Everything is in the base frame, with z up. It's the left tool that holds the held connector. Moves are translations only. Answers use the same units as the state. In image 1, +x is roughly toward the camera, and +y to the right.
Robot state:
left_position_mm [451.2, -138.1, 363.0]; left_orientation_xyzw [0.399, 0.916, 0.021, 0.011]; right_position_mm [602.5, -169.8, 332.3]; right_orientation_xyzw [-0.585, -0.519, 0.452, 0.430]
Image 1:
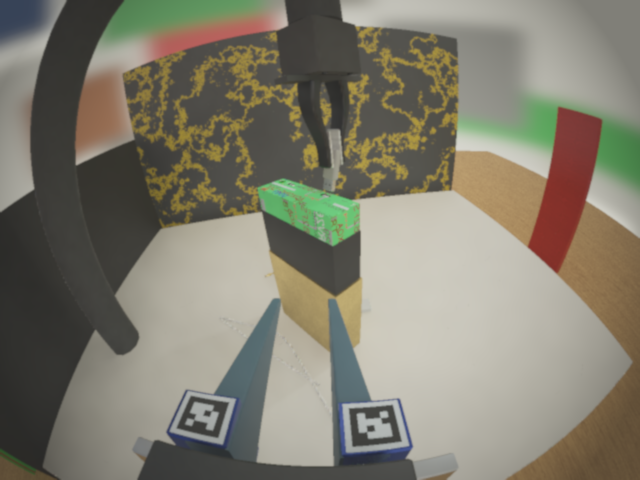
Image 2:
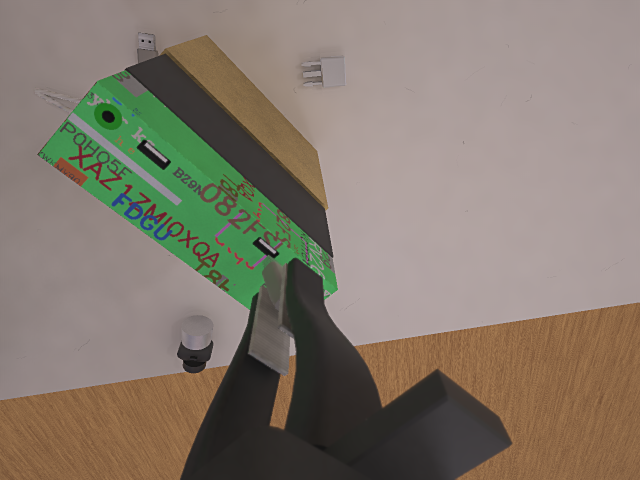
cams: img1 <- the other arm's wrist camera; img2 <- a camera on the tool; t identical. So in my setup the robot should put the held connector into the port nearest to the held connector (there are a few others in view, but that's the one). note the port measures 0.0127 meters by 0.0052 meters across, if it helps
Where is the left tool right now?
[451.2, -138.1, 363.0]
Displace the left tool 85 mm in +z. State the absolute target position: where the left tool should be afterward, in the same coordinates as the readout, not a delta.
[451.2, -138.1, 448.0]
